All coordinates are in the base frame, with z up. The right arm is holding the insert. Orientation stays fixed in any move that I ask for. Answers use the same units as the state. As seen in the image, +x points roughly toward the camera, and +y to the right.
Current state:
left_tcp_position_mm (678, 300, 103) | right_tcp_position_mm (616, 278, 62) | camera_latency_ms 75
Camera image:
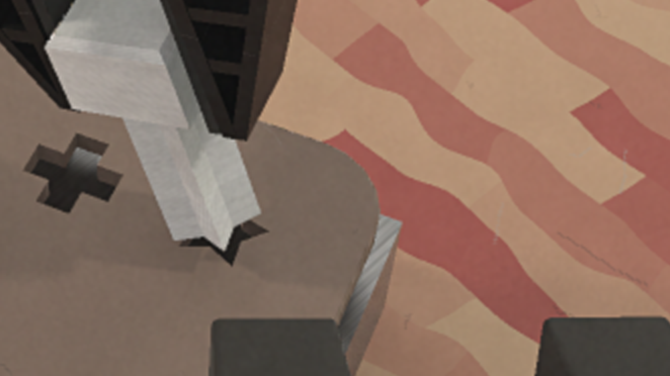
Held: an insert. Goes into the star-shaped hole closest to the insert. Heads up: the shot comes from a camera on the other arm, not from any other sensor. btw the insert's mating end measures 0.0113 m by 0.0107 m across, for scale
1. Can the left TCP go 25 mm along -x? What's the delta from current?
(-25, 0, 0)
